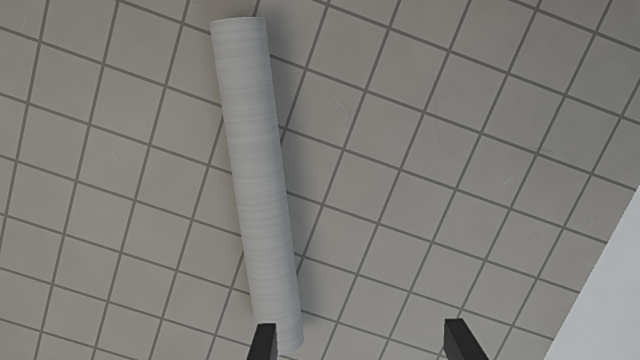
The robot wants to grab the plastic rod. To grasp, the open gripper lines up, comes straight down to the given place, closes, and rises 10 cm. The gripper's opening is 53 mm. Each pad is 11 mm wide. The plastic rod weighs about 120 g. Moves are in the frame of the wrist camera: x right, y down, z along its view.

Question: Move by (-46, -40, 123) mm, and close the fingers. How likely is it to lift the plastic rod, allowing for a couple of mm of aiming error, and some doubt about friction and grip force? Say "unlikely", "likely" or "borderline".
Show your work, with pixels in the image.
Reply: Open fingertips: (219, 197) and (308, 194)
Their height above the table: 16 mm
Way in: clear.
The fingers overlap it by 14 mm from their tips.
Width at the pads: 30 mm
Once gripped, the pads press on it about 5° from head-on.
Weight: about 120 g
Center of mass: (261, 195), 1 mm horizontally from the middle of where it's gripped
The pads can hold that.
Answer: likely
